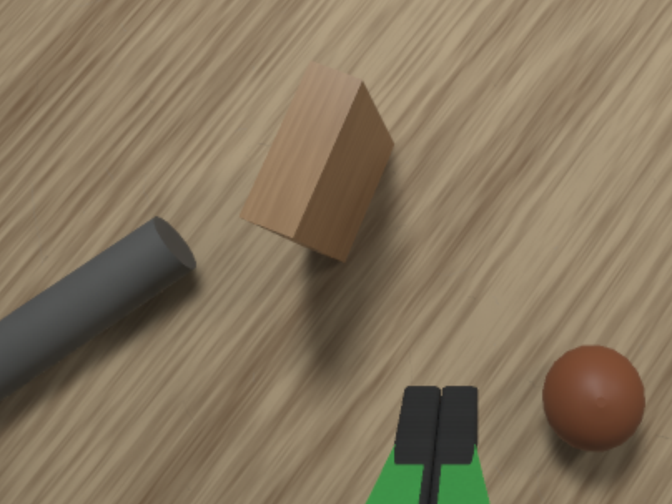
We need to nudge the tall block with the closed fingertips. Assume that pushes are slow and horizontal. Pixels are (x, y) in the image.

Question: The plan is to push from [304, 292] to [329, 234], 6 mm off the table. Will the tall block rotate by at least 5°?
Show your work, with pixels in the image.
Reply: In the image, it goes mostly up.
The center of mass is at [329, 174]. Projected to the push's height, it's at [347, 192].
The push's line passes through the center of mass.
Pushing up, through the center of mass, slides it with almost no turn.
Answer: No
